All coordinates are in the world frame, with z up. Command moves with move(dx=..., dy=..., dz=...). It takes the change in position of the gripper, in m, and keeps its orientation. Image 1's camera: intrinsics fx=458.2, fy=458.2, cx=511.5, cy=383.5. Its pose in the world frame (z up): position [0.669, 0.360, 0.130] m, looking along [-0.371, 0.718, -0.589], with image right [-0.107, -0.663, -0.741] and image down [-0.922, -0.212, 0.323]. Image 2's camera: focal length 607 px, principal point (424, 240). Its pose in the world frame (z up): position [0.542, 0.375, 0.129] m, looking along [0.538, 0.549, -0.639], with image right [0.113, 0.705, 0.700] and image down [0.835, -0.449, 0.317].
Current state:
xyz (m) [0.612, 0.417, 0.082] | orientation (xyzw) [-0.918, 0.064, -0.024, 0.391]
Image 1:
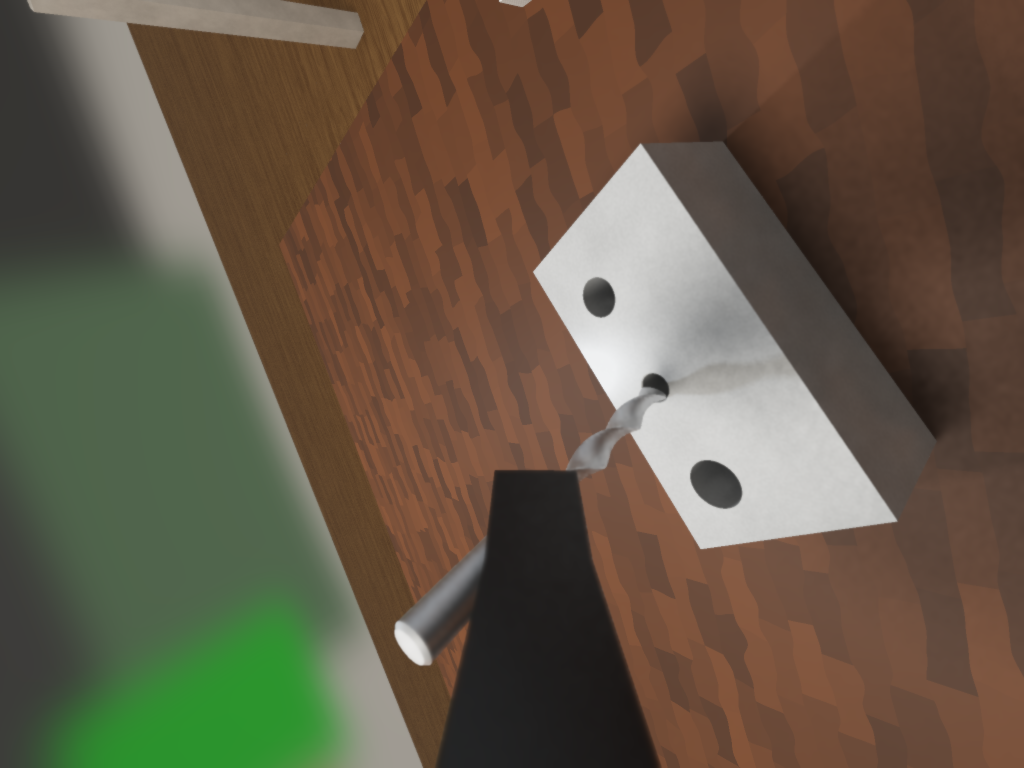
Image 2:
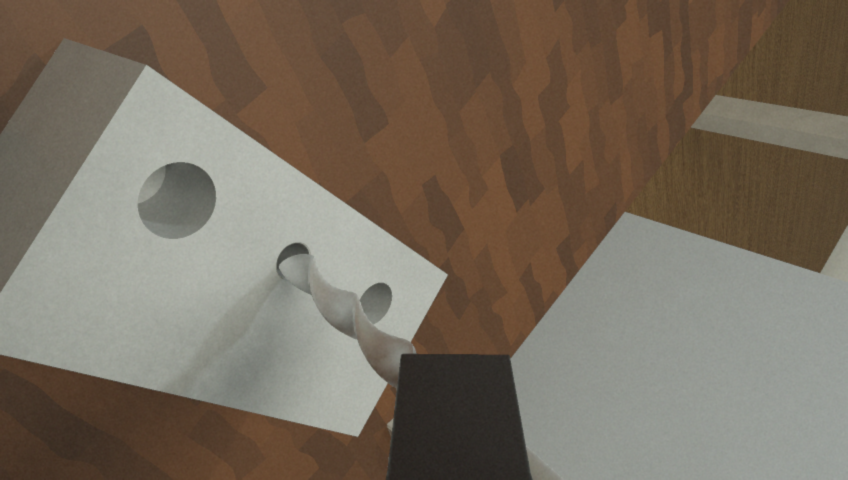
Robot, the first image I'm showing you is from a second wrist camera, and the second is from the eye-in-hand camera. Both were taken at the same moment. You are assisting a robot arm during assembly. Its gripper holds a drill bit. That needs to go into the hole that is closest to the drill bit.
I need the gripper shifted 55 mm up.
move(dx=0.000, dy=0.000, dz=0.055)

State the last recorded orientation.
[-0.918, 0.064, -0.024, 0.391]

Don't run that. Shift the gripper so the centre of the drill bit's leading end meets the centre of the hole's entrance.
move(dx=0.001, dy=0.001, dz=-0.002)
